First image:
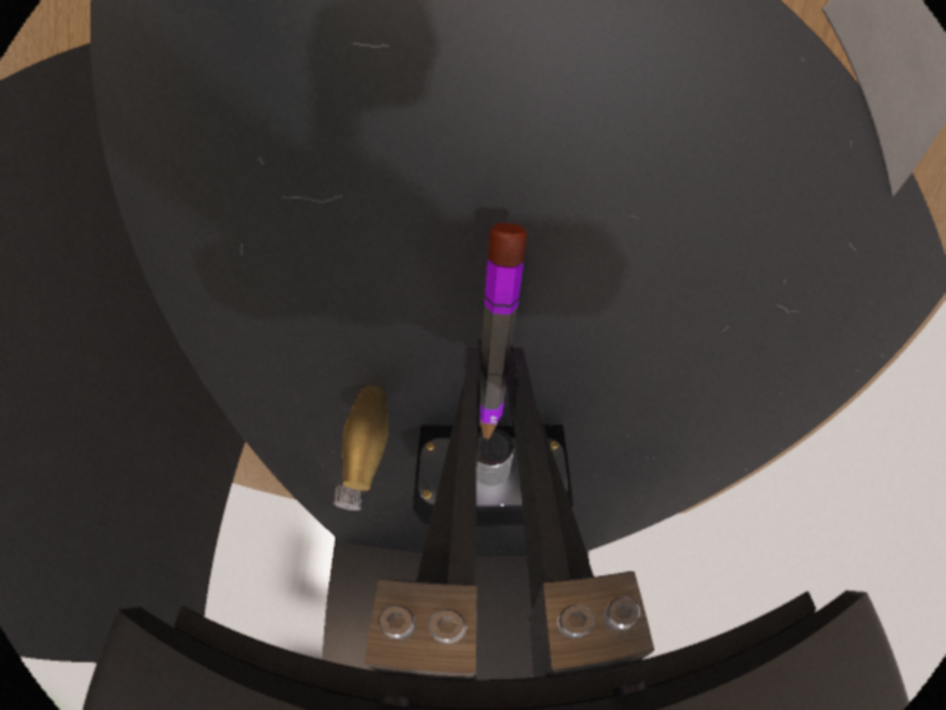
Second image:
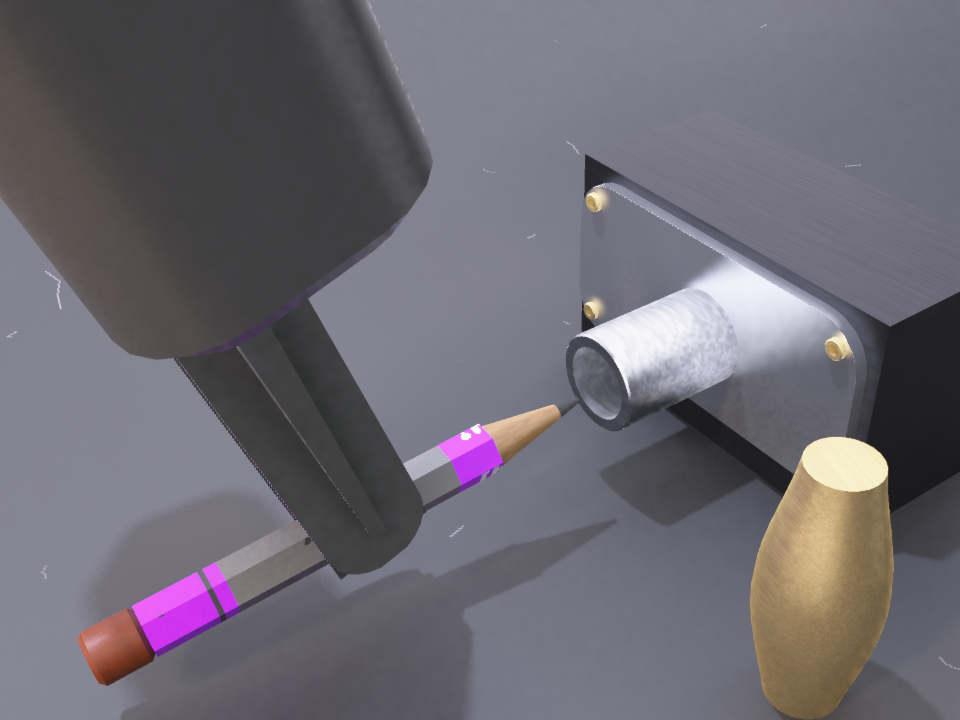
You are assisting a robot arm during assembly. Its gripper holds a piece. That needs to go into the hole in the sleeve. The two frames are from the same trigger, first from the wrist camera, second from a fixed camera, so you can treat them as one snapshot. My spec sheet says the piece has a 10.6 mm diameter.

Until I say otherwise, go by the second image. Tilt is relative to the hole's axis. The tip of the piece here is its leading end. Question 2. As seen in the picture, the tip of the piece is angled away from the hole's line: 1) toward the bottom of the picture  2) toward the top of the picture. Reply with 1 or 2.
2
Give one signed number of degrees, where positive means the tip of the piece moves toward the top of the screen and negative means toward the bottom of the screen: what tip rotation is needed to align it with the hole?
-3
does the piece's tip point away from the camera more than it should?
no
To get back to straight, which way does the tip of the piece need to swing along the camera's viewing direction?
Away from the camera
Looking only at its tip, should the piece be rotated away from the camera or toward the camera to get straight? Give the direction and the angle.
Away from the camera, 7°
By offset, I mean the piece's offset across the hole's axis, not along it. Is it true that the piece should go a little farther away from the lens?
Yes
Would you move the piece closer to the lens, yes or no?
No
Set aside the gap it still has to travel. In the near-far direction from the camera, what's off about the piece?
It's too near the camera.
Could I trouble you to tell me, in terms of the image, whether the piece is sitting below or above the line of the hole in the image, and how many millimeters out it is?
Below, 1.5 mm
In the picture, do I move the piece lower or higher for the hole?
Move it higher in the picture.
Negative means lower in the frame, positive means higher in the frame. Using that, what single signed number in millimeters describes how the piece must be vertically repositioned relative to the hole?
+1.5 mm
